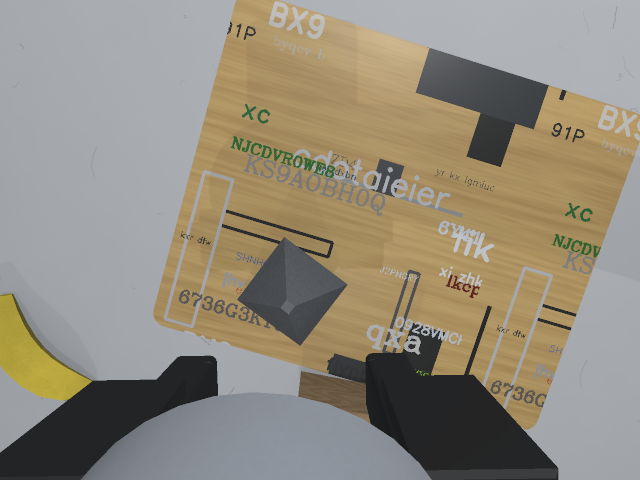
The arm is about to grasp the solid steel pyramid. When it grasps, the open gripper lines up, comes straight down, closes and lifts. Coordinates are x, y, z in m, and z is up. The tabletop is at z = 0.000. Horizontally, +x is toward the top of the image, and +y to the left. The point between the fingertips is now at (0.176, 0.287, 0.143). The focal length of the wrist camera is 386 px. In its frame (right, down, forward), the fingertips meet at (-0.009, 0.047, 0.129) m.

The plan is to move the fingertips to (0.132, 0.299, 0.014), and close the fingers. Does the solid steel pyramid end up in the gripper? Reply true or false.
false
